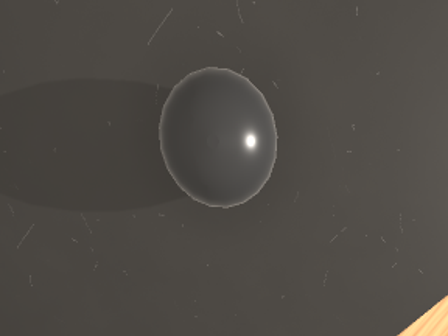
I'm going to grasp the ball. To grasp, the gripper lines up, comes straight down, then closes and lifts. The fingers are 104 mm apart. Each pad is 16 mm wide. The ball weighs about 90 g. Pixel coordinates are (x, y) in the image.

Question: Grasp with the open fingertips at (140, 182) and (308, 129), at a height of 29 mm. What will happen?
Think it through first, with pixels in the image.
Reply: Way in: clear.
The fingers overlap it by 37 mm from their tips.
Width at the pads: 65 mm
Once gripped, the pads press on it head-on.
Weight: about 90 g
Center of mass: (219, 143), 7 mm horizontally from the middle of where it's gripped
The pads can hold that.
Answer: It's held firmly, and lifts cleanly.
